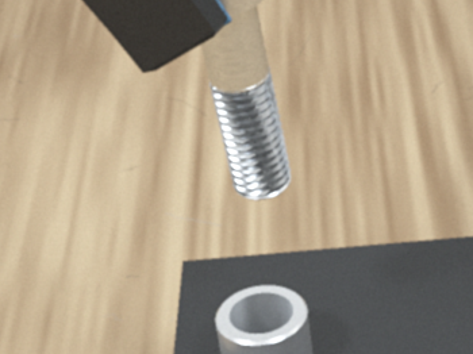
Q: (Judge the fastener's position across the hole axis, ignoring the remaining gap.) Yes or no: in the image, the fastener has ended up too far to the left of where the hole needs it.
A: No
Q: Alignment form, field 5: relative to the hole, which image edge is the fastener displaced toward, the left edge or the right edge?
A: Right edge
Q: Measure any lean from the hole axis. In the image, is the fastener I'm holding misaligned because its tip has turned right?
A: Yes
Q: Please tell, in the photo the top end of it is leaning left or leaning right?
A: left
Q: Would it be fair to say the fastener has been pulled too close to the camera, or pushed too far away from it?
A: pushed
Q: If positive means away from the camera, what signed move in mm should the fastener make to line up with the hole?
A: -7 mm
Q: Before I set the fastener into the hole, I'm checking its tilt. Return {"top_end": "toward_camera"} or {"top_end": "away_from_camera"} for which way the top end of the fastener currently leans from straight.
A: {"top_end": "toward_camera"}
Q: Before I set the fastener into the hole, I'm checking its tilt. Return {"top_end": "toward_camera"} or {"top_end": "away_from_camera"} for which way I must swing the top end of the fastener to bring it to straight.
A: {"top_end": "away_from_camera"}
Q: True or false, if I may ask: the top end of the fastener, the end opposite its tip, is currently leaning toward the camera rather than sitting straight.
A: True
